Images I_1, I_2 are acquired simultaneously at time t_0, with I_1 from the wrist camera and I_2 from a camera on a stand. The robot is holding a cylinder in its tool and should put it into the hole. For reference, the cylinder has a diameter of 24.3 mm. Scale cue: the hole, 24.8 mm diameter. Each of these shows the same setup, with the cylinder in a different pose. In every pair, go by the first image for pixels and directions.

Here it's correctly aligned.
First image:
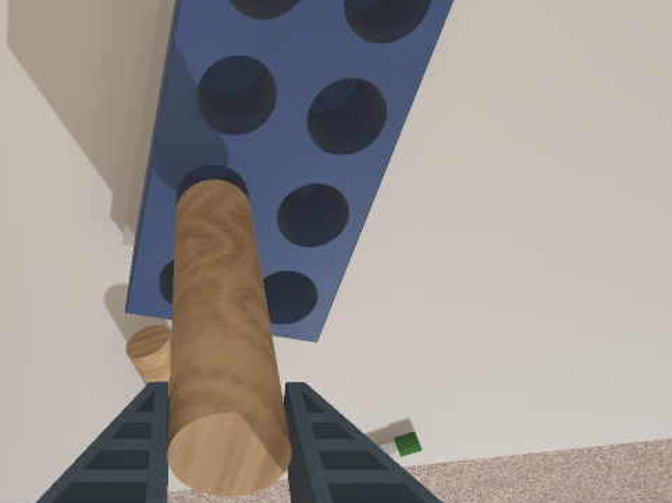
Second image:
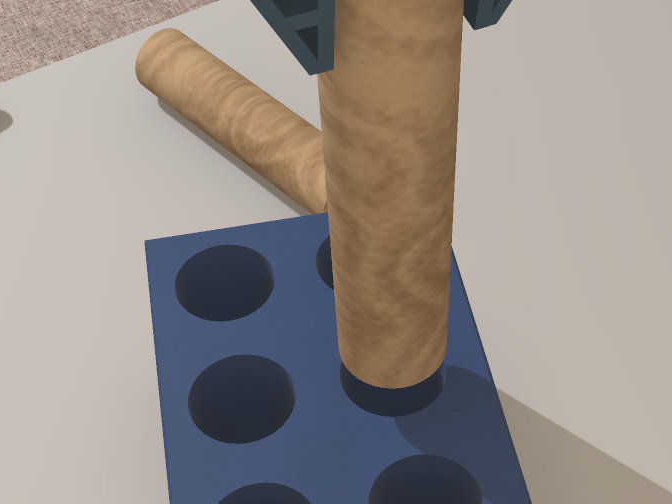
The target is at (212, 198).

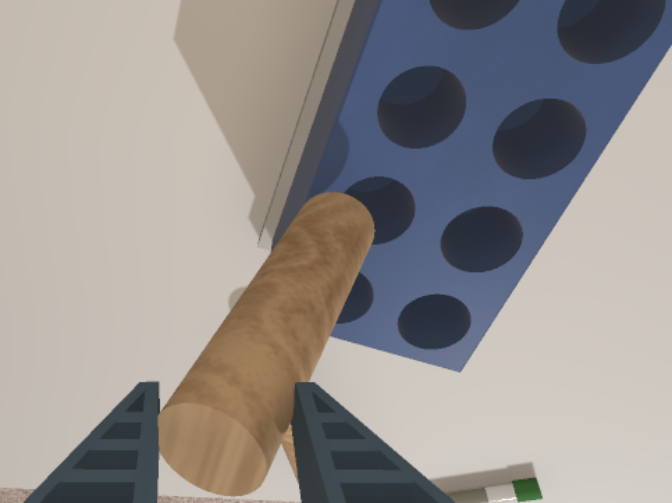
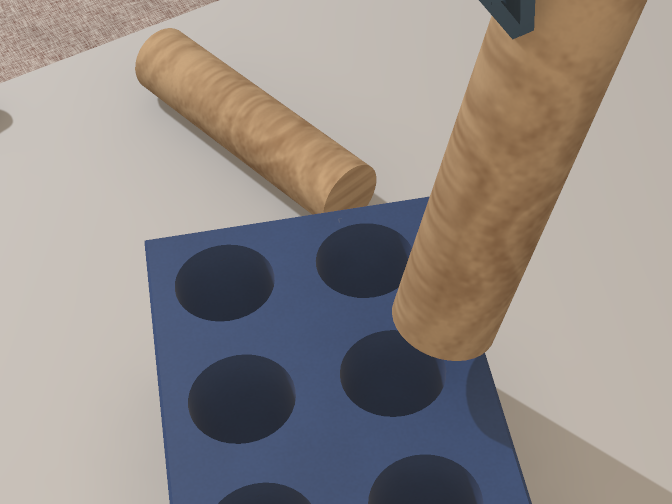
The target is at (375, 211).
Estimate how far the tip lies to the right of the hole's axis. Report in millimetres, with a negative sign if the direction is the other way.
-12.8

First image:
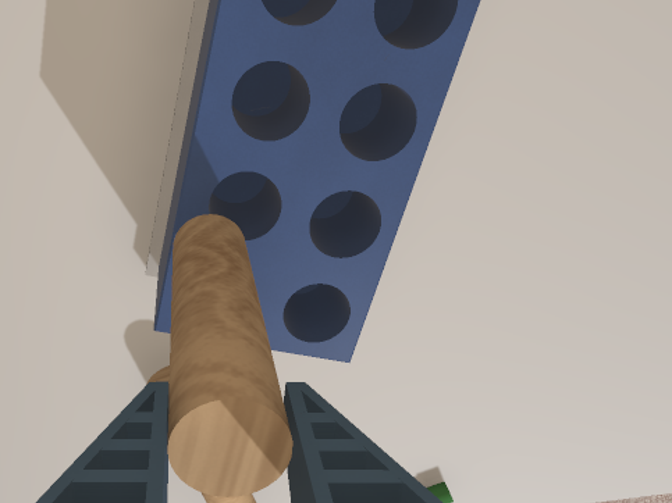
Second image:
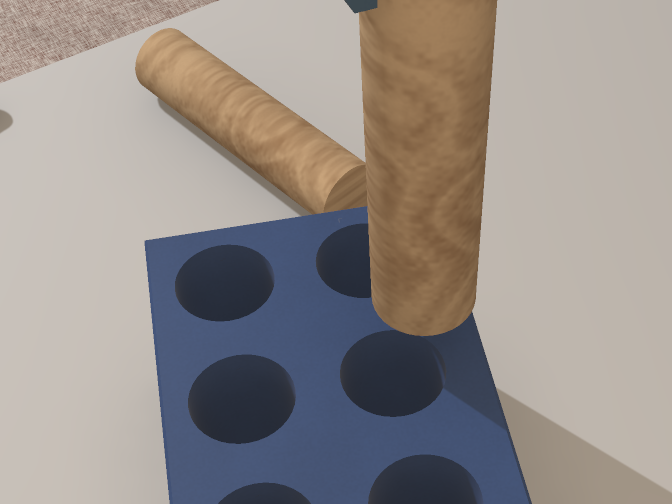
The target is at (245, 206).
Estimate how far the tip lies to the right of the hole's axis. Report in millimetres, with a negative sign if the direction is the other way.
-14.3
